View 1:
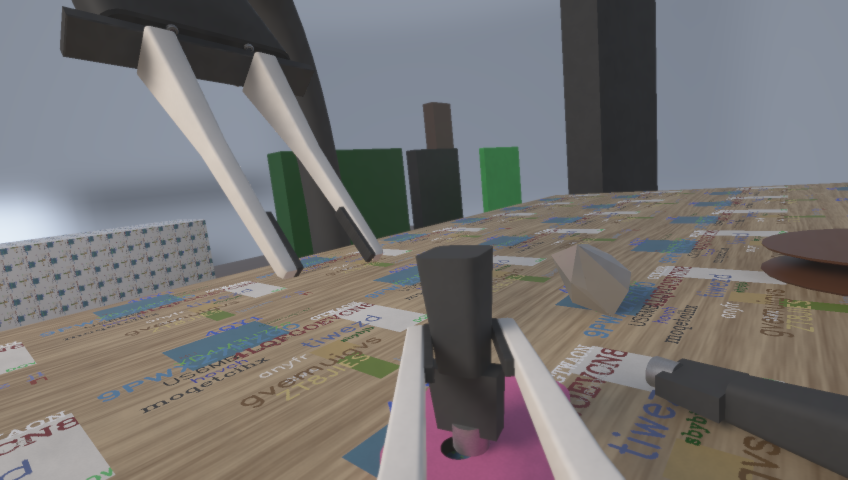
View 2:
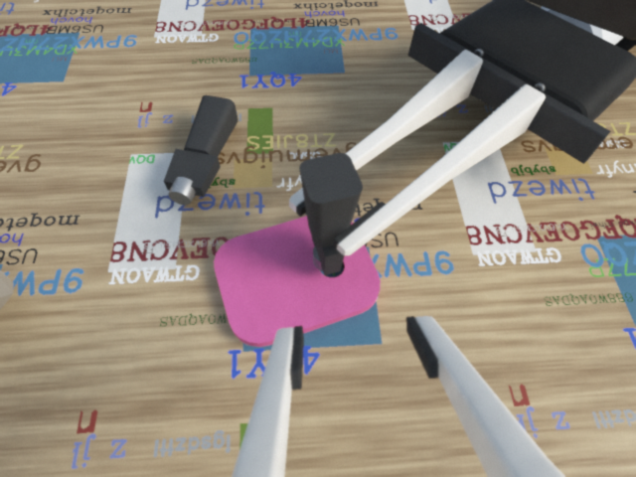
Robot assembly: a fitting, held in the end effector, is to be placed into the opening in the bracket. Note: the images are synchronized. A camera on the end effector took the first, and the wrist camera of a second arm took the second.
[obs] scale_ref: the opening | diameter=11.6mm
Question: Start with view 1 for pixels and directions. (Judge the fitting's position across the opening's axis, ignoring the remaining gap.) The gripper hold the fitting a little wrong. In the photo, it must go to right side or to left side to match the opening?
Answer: Left side
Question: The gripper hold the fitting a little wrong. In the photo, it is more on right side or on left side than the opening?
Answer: Right side
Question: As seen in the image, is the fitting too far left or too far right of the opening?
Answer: Too far right
